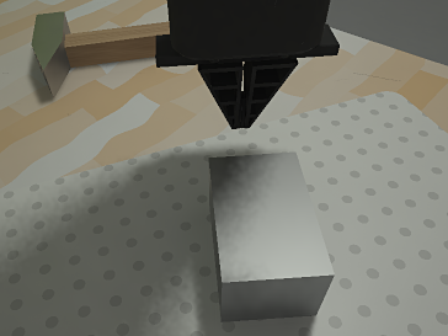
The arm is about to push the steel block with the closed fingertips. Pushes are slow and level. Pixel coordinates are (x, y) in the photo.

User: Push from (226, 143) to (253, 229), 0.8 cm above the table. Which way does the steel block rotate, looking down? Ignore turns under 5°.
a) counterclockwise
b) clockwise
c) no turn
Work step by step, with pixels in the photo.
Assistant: In the photo, it goes mostly down.
The center of mass is at (260, 233). Projected to the push's height, it's at (258, 246).
The push's line passes through the center of mass.
Pushing down, through the center of mass, slides it with almost no turn.
Answer: c
